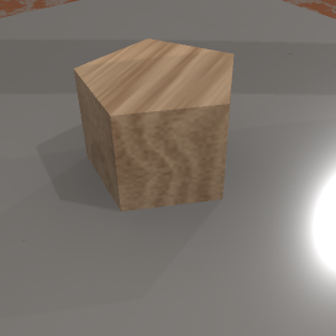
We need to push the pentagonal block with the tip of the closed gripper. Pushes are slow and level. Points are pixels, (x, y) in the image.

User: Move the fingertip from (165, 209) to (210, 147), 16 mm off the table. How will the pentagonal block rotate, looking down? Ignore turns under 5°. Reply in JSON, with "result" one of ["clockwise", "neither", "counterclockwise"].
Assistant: {"result": "counterclockwise"}
